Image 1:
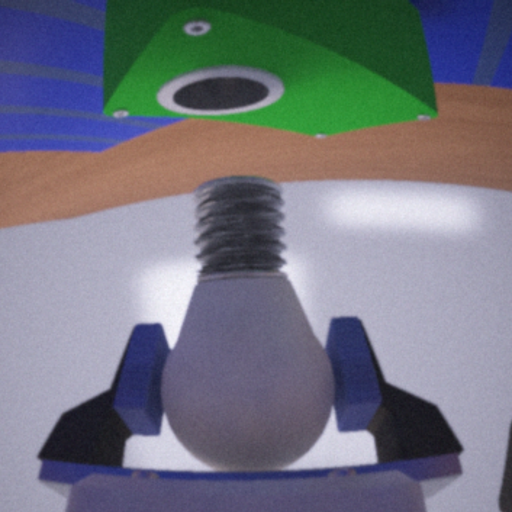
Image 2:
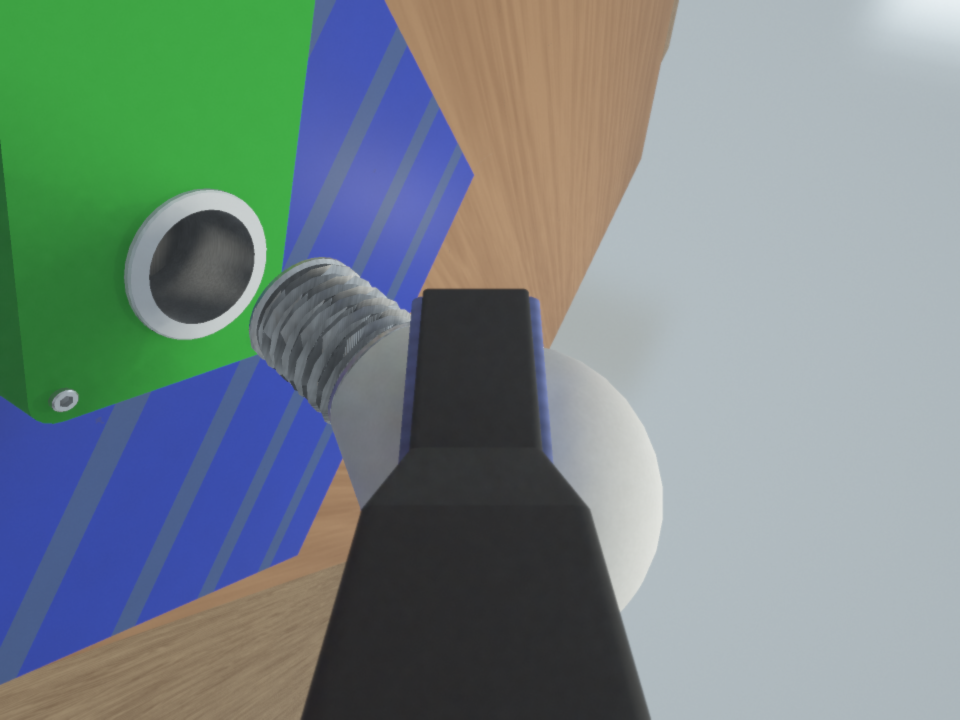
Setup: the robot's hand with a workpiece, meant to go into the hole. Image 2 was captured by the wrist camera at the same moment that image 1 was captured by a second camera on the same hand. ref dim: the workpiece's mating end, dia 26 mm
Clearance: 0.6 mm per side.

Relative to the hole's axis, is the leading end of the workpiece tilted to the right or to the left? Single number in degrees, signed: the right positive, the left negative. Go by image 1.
+1
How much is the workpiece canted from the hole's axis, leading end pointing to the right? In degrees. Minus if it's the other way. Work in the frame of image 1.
+1
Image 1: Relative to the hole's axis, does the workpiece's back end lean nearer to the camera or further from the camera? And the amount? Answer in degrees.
nearer, 14°
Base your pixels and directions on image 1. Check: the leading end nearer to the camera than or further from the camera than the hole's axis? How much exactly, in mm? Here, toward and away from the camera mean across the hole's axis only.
nearer, 0.2 mm
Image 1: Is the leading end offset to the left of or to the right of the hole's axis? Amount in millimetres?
right, 2.9 mm
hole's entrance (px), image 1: [220, 95]
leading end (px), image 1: [237, 190]
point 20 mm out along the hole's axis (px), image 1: [225, 159]
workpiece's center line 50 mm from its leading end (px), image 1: [246, 370]
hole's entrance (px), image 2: [207, 268]
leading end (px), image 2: [303, 309]
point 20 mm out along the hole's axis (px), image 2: [274, 301]
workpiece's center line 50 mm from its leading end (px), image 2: [482, 465]
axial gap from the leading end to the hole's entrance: 29.4 mm
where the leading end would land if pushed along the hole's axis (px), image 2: [201, 260]
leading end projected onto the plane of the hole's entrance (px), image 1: [231, 94]
